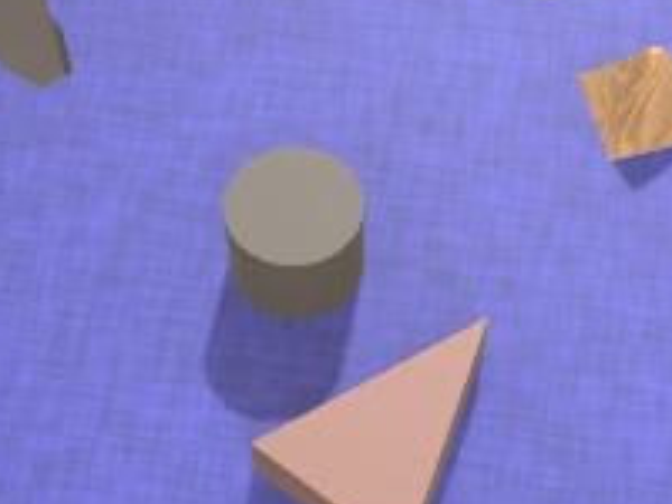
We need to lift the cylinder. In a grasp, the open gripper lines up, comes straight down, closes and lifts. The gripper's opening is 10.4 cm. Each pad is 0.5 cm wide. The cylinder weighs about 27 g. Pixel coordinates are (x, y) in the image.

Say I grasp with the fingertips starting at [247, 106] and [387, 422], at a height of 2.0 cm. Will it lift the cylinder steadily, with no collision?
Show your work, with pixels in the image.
Way in: clear.
The fingers overlap it by 0.8 cm from their tips.
Width at the pads: 3.6 cm
Once gripped, the pads press on it head-on.
Weight: about 27 g
Center of mass: [295, 234], 0.1 cm horizontally from the middle of where it's gripped
The pads can hold that.
Answer: Yes.
